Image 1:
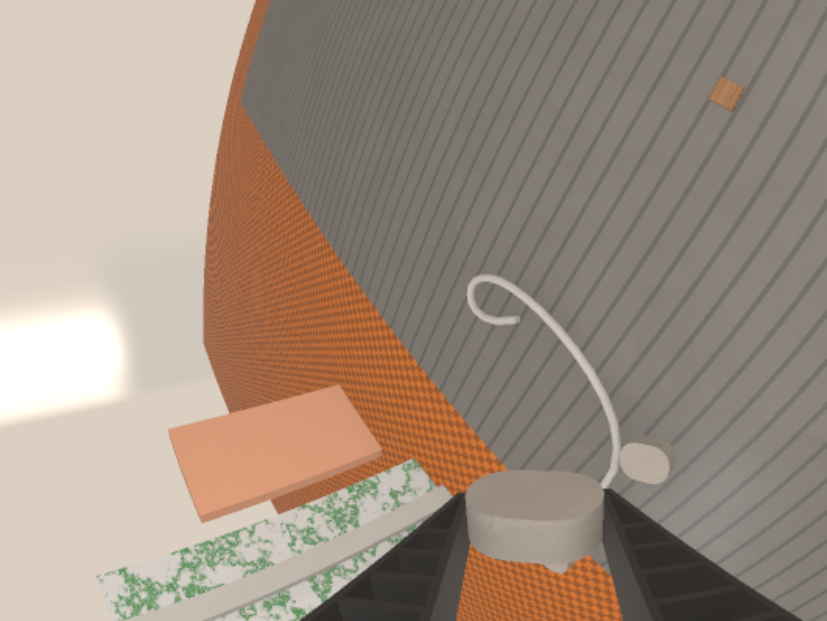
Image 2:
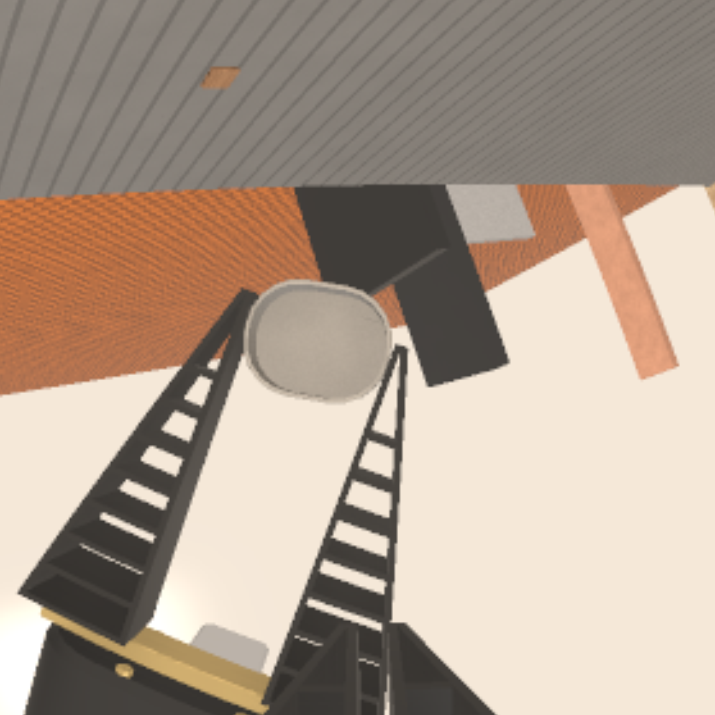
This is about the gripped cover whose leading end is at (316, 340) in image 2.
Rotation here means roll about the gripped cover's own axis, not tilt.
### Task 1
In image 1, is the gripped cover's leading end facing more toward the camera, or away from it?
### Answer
Away
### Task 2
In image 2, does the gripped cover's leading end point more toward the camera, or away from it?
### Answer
Toward
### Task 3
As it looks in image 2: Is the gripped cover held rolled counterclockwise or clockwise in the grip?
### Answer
Counterclockwise
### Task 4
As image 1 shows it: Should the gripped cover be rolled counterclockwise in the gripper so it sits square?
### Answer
Yes
